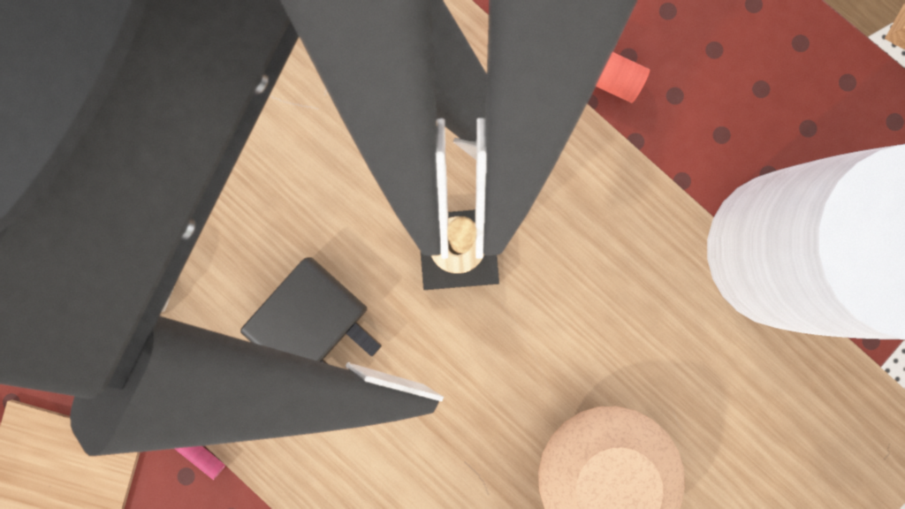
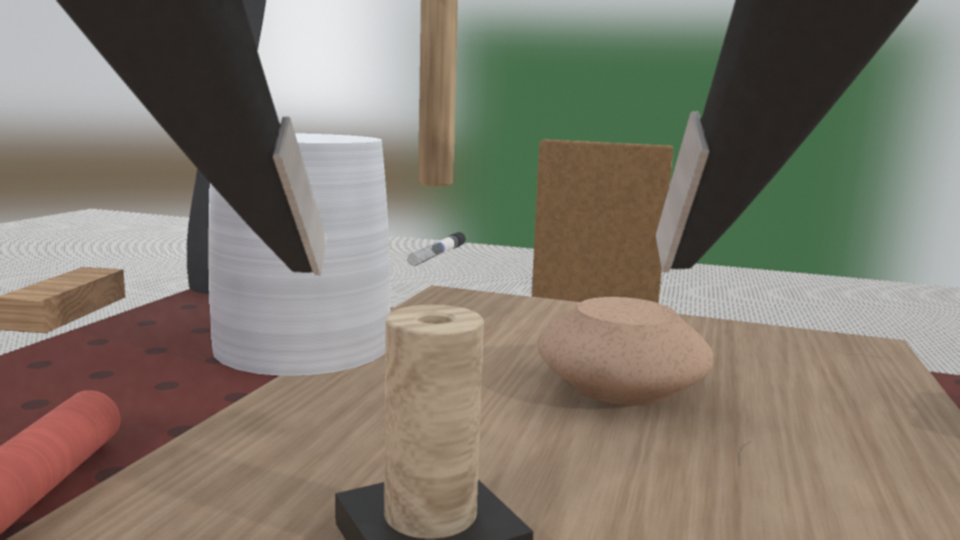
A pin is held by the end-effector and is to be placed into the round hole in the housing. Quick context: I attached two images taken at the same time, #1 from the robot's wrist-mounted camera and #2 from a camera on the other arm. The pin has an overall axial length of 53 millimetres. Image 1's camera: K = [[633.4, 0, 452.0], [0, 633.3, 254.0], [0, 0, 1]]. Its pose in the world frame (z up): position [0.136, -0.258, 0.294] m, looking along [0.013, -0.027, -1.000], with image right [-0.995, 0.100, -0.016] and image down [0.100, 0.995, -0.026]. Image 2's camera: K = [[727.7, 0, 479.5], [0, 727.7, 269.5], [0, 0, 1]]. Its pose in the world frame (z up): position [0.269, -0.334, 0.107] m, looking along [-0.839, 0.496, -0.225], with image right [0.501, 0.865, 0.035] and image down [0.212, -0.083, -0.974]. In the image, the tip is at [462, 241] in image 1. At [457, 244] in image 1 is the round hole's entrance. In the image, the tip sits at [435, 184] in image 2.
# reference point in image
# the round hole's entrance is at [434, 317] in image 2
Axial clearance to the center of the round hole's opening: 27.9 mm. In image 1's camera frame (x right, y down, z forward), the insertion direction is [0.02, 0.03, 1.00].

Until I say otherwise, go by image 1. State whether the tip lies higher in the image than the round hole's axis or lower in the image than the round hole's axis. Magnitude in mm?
Lower, 0.2 mm

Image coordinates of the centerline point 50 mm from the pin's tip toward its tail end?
[461, 232]

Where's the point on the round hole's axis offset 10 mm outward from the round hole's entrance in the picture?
[457, 243]

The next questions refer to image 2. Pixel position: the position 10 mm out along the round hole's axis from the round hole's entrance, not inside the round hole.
[436, 271]

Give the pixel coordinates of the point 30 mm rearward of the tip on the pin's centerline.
[438, 30]

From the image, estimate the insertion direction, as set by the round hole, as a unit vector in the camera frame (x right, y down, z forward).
[-0.04, 0.97, 0.22]

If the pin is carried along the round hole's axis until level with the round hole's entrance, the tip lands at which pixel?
[432, 315]

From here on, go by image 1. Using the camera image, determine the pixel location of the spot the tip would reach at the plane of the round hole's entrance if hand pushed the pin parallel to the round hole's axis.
[462, 245]

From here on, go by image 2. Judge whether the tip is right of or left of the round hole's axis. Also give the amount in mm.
Left, 0.5 mm
